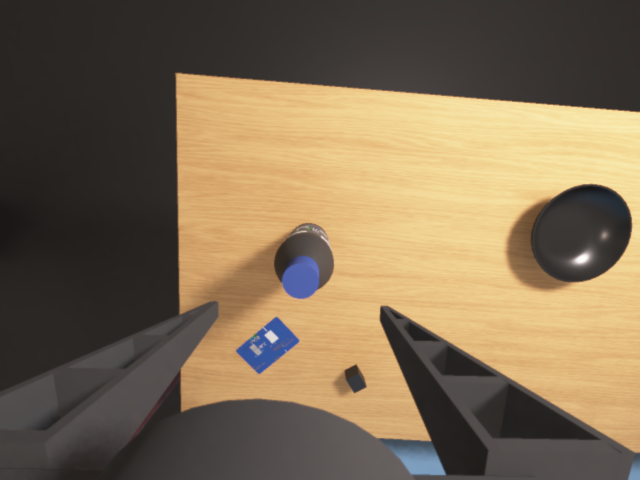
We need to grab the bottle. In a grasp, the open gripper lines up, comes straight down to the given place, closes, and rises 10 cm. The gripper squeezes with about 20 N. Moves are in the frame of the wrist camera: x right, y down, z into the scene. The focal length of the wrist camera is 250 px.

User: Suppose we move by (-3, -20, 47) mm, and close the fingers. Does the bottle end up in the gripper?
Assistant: Yes
